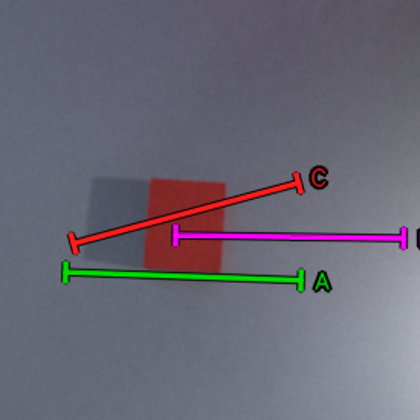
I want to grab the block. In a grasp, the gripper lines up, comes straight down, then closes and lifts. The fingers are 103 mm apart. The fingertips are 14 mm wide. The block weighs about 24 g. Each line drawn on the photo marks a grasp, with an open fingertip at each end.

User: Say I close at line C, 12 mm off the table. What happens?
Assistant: It's held firmly, and lifts cleanly.
